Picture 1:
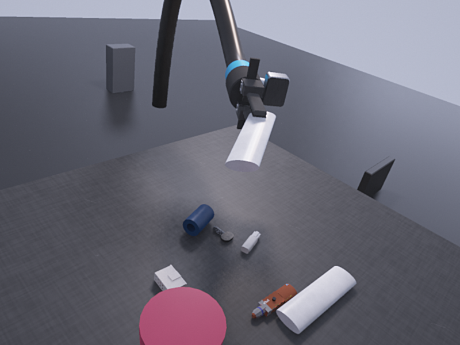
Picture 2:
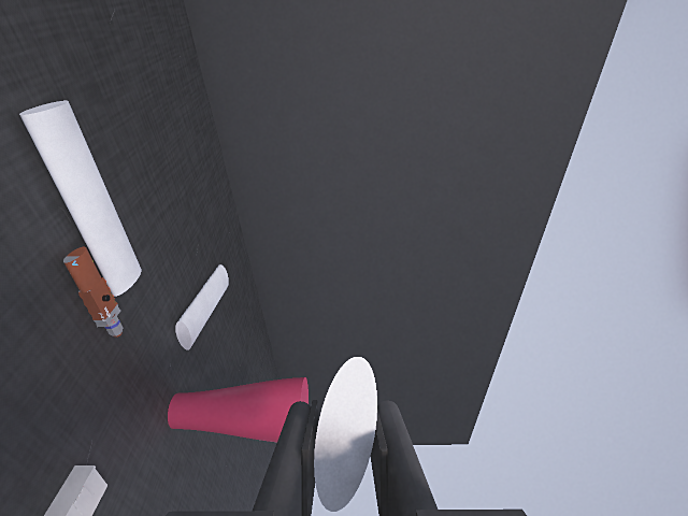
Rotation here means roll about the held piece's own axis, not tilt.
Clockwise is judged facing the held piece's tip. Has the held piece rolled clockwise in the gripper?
No
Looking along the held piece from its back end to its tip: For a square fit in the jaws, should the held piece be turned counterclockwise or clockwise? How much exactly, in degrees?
Counterclockwise, 12°
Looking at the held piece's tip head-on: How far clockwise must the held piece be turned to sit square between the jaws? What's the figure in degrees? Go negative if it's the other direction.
12
